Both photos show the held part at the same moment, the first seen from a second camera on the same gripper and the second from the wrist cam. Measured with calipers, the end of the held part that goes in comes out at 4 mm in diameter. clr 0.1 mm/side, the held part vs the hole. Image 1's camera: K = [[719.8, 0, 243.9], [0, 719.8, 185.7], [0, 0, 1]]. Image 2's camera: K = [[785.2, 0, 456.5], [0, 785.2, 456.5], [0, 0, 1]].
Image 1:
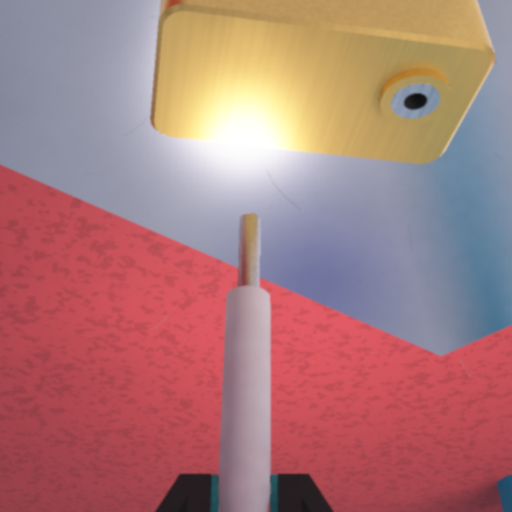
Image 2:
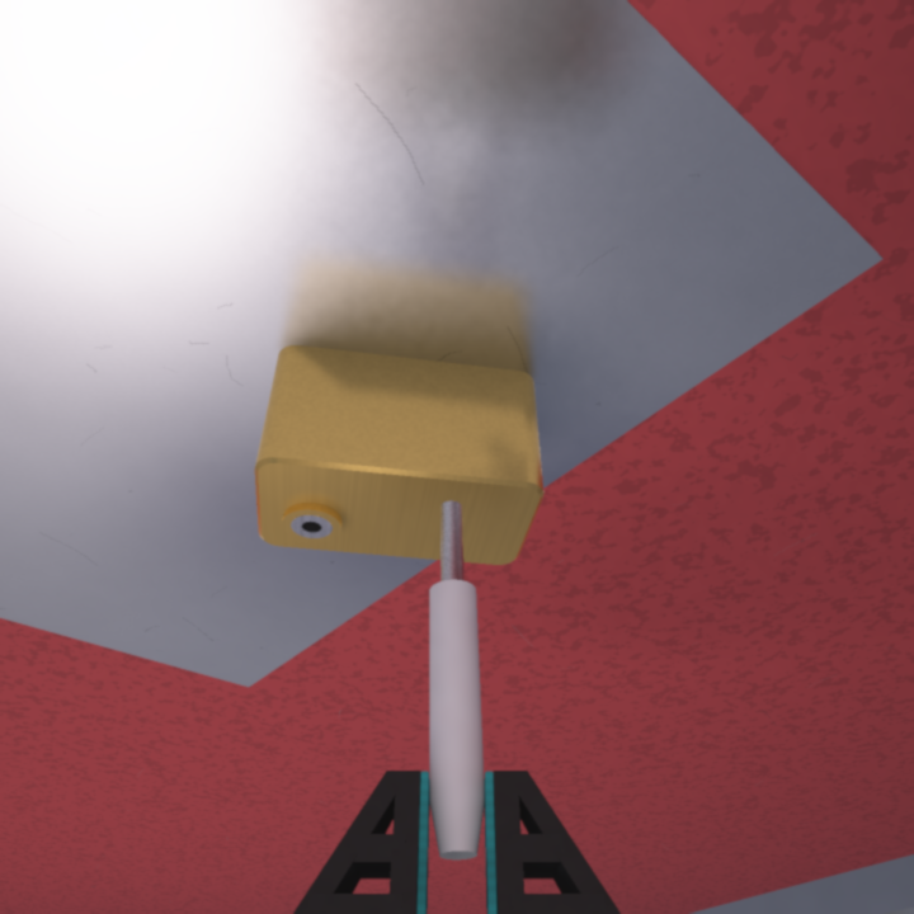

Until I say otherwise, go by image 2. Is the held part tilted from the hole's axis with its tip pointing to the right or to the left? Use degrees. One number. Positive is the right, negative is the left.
-1

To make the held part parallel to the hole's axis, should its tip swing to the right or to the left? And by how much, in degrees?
Right, 1 degree

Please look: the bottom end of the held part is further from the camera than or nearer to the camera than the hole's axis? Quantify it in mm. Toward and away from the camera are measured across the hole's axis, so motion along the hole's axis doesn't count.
Nearer, 25.2 mm

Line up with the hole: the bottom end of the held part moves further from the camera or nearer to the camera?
Further

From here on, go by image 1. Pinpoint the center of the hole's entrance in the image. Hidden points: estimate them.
(415, 101)

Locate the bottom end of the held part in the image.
(249, 216)

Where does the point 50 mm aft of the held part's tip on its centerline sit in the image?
(244, 481)

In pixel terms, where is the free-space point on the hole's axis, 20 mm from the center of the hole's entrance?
(433, 187)

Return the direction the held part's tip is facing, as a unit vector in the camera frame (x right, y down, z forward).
[0.02, -0.77, 0.63]

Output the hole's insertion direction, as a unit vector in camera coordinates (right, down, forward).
[0.00, -0.78, 0.63]

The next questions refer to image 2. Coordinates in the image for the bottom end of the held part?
(451, 504)

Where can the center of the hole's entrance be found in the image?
(311, 526)

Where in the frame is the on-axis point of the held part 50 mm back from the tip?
(456, 789)

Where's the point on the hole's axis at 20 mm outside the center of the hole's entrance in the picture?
(299, 611)

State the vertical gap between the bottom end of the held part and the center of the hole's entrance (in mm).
9.8 mm

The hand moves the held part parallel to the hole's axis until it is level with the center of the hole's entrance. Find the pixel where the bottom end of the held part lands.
(451, 462)

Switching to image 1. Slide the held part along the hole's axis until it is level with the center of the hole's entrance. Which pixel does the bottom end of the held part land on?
(249, 178)

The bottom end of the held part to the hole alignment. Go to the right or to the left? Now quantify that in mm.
Right, 32.8 mm

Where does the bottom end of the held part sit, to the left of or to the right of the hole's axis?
Left

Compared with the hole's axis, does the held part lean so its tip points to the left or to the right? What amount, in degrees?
Right, 1 degree
